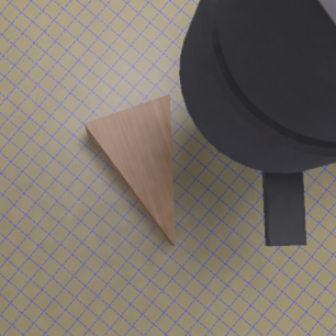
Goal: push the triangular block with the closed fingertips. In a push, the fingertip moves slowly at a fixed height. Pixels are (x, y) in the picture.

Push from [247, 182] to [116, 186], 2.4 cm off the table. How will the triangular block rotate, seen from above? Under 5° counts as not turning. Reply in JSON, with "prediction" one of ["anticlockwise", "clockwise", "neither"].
{"prediction": "clockwise"}
